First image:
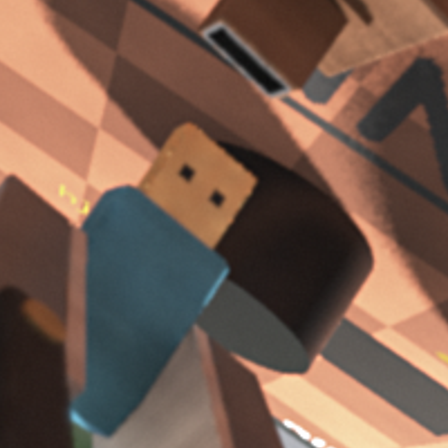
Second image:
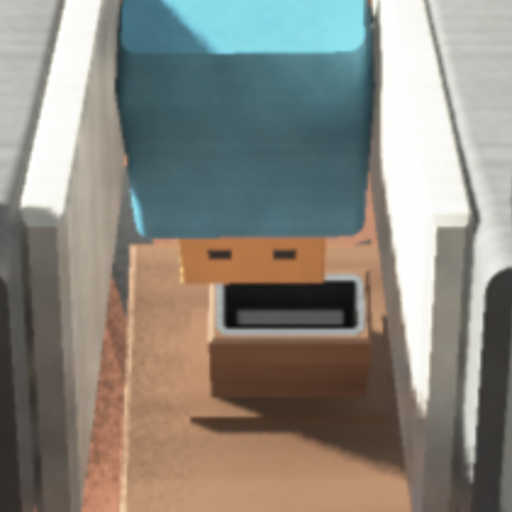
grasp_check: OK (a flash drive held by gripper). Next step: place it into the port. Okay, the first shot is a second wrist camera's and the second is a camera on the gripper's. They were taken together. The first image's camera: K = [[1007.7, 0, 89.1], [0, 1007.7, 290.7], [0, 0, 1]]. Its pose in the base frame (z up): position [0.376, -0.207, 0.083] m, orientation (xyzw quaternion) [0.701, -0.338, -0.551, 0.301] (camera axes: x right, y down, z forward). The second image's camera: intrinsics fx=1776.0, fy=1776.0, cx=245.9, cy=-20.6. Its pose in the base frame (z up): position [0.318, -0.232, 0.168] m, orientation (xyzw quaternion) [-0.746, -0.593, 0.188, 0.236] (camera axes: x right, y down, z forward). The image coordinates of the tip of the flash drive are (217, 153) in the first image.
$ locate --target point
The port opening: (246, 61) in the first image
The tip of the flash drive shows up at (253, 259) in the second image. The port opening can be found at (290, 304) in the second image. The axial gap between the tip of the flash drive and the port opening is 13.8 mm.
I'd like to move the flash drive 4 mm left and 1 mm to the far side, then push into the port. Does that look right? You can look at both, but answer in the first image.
Yes. It's already straight, so go ahead.
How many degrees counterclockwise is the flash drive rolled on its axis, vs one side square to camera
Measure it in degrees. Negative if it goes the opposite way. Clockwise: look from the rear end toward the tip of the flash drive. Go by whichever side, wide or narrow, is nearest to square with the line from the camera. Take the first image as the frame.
-18
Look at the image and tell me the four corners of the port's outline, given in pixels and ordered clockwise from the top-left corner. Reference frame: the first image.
(205, 34), (222, 25), (288, 88), (269, 95)
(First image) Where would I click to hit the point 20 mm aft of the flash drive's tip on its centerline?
(134, 276)
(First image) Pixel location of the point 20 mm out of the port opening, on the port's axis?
(164, 175)
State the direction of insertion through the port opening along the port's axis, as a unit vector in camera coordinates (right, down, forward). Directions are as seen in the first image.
[0.57, -0.79, 0.21]
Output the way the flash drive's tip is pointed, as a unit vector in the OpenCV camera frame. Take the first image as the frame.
[0.55, -0.81, 0.22]
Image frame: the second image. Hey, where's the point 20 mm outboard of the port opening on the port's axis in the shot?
(295, 200)
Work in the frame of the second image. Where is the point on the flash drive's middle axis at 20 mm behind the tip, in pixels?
(248, 143)
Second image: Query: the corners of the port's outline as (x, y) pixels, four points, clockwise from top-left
(222, 280), (356, 280), (358, 328), (222, 328)
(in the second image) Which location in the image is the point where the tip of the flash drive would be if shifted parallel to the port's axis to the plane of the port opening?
(253, 327)
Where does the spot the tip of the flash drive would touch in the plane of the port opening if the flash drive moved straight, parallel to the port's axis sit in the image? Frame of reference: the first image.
(273, 74)
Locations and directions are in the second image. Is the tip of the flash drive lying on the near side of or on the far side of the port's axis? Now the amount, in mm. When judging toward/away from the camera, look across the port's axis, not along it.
2 mm to the near side
